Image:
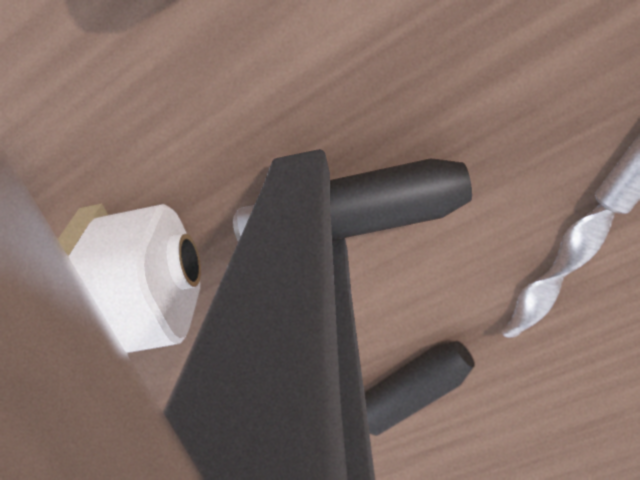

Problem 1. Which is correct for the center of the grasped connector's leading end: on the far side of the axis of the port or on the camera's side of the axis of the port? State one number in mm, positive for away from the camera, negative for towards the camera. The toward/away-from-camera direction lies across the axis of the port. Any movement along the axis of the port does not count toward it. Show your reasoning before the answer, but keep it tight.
Leading end at (238, 229), port at (190, 260)
Gap along the axis ≈ 13.6 mm
Pushed straight in, it lands at (184, 240)
Its miss has a component of 1.3 px towards the camera
Scale that way ≈ 1.53 px/mm
Offset = 1.3 / 1.53 = 0.8 mm
Answer: -0.8
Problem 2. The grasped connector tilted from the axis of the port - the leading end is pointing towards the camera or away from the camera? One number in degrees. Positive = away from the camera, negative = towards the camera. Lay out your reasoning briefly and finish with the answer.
If it were straight, the grasped connector would be seen about 75° from end-on
It's seen about 75° from end-on
Its back end leans 75 - 75 = 0°
Answer: 0
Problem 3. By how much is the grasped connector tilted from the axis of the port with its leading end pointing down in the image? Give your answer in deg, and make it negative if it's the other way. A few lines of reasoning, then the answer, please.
Leading end at (238, 229)
50 mm back along its center line: (445, 186)
If it were straight, that would be at (446, 188)
The difference has a component of 2.6 px up in the image
At about 4.34 px/mm, that's 2.6 / 4.34 = 0.6 mm
Its back end leans asin(0.6 / 50) = 1° that way, so its leading end points down in the image
Answer: 1
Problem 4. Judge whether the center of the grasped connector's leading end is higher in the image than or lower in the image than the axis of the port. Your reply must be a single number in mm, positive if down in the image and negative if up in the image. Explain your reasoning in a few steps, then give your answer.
Leading end at (238, 229), port at (190, 260)
Gap along the axis ≈ 13.6 mm
Pushed straight in, it lands at (184, 240)
Its miss has a component of 20.7 px up in the image
Scale that way ≈ 4.08 px/mm
Offset = 20.7 / 4.08 = 5.1 mm
Answer: -5.1
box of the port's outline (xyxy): [180, 238, 198, 281]
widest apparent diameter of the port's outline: 44 px
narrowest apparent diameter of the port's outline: 16 px
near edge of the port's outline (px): (181, 262)
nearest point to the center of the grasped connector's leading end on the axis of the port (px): (243, 250)
